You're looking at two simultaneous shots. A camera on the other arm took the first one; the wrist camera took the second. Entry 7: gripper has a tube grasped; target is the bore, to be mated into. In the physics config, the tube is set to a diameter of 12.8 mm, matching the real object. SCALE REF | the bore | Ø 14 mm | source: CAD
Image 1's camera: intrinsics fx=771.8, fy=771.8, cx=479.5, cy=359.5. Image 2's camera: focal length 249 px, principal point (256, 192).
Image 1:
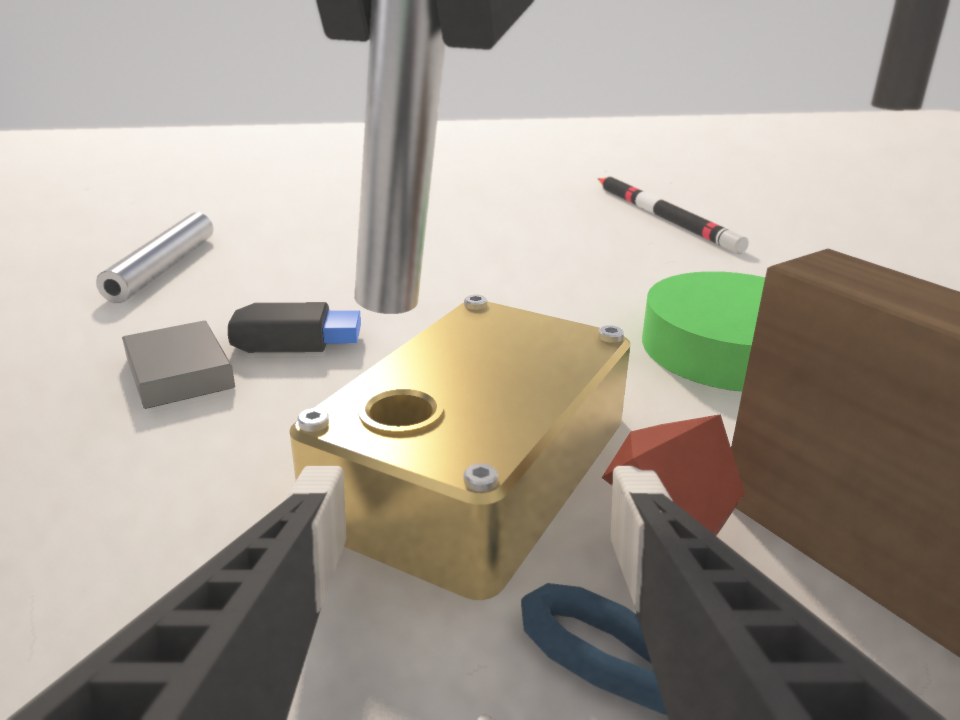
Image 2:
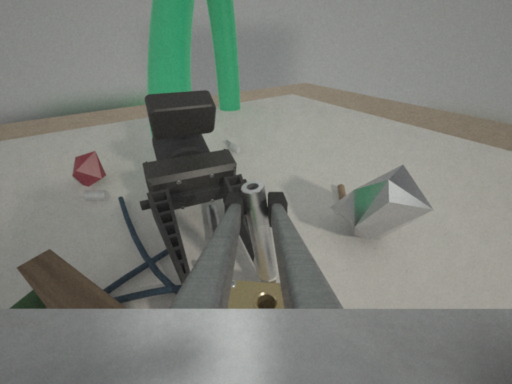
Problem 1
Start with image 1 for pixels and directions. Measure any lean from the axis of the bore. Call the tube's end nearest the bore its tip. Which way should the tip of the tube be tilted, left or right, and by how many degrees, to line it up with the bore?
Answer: Right, 7 degrees
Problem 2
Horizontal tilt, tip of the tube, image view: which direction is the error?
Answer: Left
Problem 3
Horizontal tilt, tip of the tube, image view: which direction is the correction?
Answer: Right
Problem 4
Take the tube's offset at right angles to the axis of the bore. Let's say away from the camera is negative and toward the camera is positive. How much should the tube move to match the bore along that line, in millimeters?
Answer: -3.0 mm
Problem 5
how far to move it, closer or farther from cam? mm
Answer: farther, 3.0 mm
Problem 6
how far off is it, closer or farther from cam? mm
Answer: closer, 3.0 mm
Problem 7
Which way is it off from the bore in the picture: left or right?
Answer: Left
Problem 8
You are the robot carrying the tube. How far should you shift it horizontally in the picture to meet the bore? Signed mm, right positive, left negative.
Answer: +2.0 mm
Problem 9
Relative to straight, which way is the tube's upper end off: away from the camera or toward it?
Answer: Its upper end is off toward the camera.
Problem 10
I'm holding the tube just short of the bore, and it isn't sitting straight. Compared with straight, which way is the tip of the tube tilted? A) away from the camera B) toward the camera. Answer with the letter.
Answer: A
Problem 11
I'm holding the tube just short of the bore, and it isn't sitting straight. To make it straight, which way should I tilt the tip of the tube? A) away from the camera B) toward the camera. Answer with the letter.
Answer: B
